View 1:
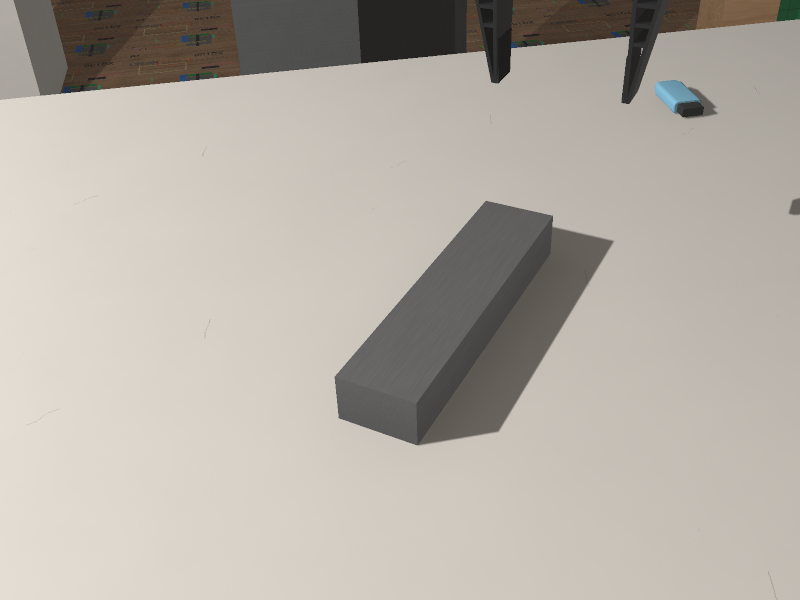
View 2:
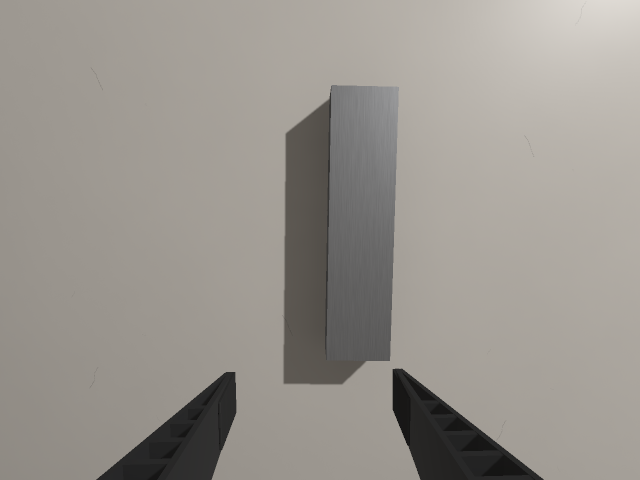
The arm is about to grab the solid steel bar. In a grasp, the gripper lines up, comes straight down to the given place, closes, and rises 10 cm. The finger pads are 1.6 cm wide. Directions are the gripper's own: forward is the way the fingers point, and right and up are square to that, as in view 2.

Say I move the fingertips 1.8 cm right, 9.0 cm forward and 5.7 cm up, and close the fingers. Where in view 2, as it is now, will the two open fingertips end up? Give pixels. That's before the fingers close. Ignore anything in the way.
(293, 230) and (389, 229)

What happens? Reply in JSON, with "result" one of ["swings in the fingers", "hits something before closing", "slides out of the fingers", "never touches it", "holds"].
{"result": "hits something before closing"}
